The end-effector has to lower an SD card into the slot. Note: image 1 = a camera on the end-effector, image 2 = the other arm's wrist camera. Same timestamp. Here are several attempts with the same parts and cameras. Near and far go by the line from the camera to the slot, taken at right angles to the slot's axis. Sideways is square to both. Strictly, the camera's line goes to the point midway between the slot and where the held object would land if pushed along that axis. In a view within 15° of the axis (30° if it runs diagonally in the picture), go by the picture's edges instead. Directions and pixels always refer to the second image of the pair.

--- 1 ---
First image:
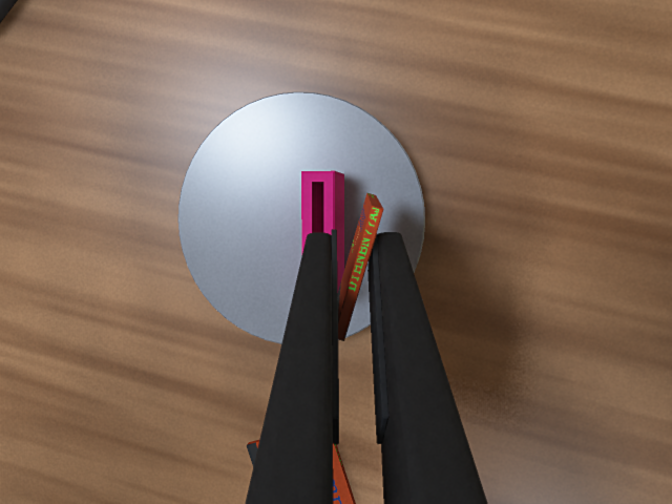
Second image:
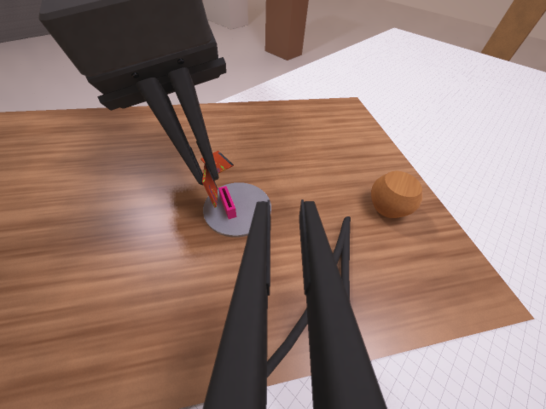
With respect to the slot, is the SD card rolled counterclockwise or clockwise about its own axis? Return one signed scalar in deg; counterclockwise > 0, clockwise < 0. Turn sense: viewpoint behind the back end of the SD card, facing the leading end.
-16
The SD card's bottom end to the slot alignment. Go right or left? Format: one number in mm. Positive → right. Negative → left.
+9
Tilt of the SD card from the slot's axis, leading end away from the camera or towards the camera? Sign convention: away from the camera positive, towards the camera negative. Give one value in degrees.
-4
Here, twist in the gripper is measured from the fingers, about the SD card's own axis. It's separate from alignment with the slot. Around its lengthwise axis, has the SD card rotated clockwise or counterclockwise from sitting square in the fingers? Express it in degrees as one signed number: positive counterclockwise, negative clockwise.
-16
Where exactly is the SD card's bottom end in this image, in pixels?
(216, 198)

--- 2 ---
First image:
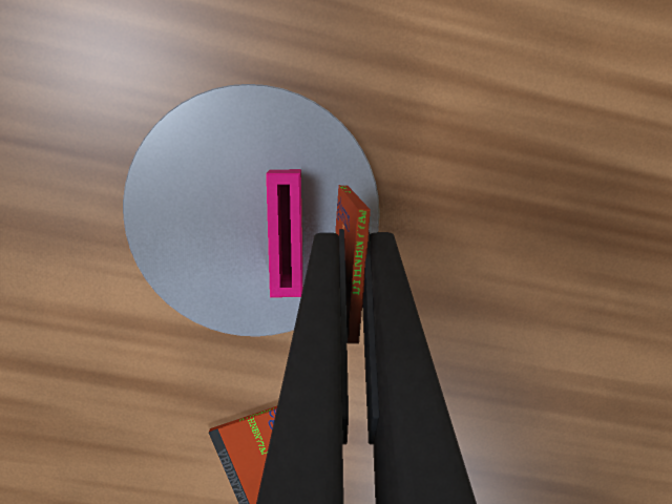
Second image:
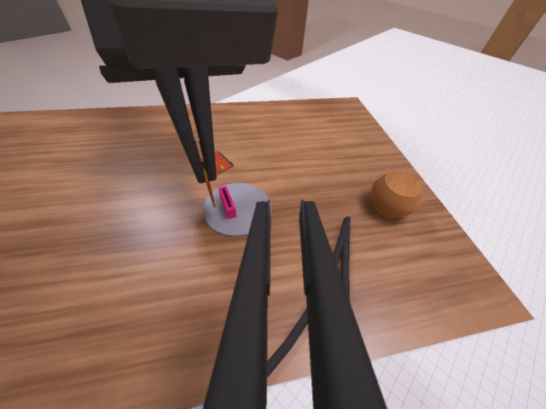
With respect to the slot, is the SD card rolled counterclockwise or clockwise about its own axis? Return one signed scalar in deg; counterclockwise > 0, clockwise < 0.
-4
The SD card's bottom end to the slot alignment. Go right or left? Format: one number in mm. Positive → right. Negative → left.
+12
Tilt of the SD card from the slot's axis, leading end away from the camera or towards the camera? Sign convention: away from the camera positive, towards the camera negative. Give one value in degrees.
-2
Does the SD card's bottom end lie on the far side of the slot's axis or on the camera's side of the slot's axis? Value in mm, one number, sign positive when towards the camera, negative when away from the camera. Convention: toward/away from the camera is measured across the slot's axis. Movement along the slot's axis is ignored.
+2
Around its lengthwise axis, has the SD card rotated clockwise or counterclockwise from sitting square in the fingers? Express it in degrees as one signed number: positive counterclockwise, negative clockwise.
-4
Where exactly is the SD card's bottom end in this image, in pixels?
(212, 197)

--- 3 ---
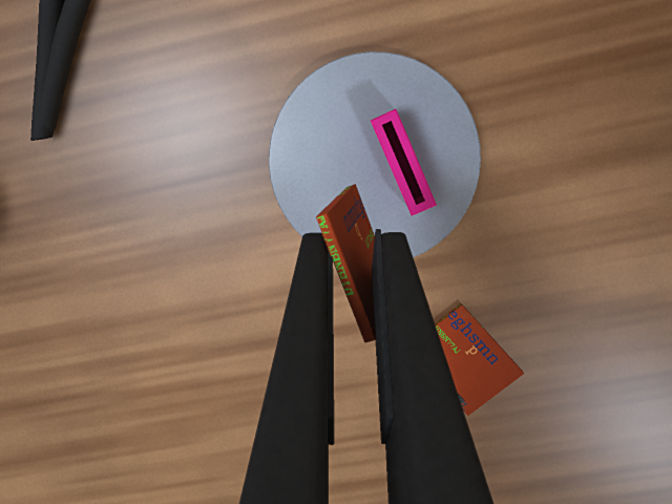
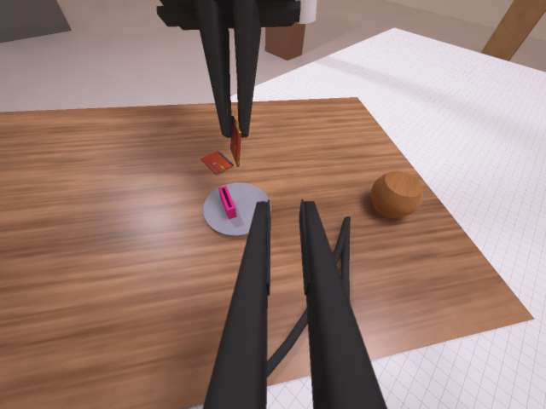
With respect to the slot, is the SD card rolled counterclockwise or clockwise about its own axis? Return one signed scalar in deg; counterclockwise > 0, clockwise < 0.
-4
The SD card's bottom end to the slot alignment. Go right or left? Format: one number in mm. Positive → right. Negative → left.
-11
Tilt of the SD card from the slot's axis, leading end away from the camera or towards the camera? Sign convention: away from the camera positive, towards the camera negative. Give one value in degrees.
-1
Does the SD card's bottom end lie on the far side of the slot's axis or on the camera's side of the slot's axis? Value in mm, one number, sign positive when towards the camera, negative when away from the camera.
-11
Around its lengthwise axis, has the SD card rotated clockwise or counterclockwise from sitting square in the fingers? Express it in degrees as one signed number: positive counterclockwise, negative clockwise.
+21
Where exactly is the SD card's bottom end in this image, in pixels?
(234, 157)

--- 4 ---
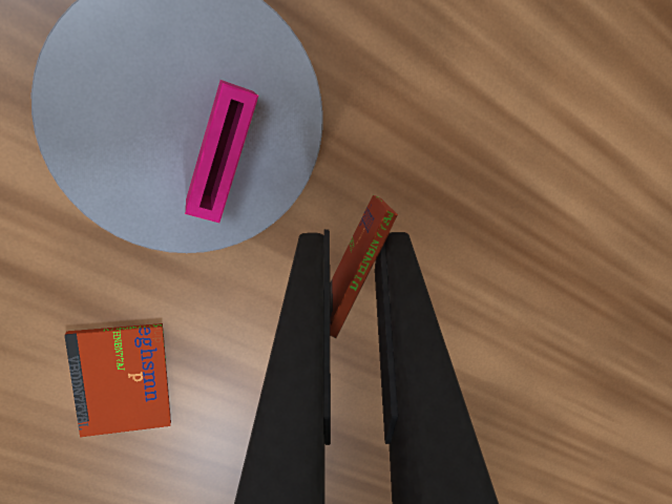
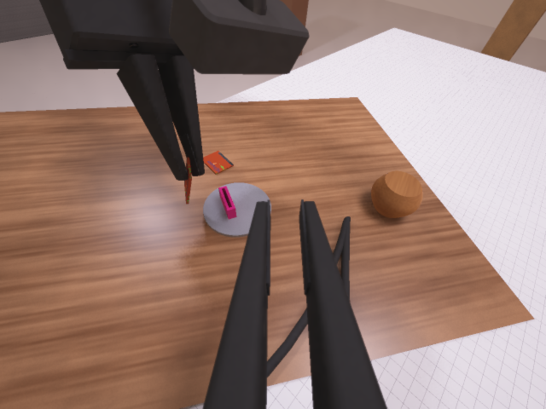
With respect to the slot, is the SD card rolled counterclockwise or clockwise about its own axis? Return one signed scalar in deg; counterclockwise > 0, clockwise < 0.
-7
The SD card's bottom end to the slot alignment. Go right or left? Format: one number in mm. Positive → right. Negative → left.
+33
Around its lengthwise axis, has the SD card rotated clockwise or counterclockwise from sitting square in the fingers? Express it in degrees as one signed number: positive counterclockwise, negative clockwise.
-26
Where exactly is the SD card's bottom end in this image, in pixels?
(186, 193)

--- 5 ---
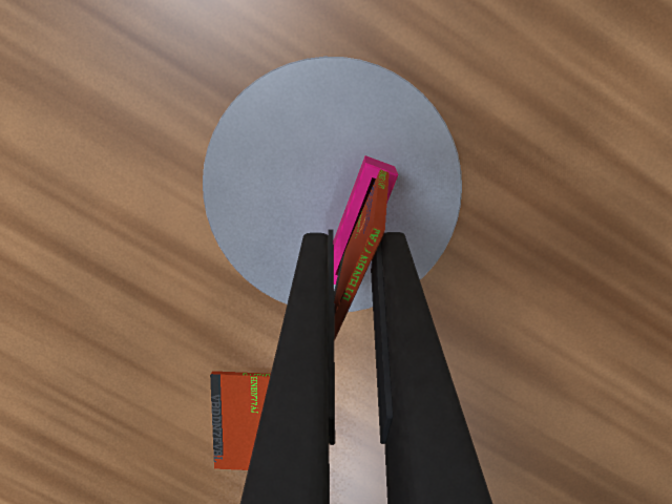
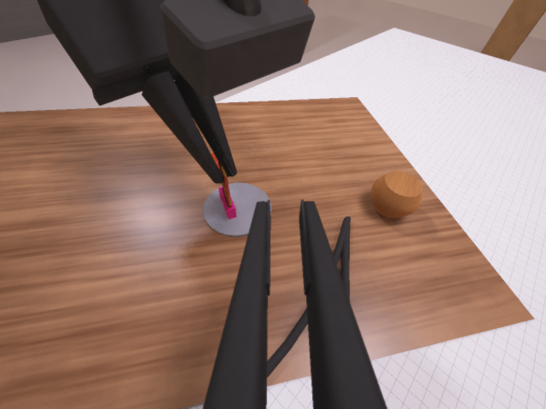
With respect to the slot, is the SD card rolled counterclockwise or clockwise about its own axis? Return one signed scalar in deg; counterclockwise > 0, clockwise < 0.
-1
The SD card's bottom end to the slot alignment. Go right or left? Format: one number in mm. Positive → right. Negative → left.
-1
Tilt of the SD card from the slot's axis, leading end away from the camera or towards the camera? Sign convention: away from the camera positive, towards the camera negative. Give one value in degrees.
-9
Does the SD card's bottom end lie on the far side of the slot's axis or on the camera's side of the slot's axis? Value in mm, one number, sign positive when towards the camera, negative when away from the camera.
+3
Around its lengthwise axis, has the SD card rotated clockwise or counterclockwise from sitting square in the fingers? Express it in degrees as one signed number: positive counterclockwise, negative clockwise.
-21
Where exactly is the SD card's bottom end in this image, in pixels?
(227, 198)
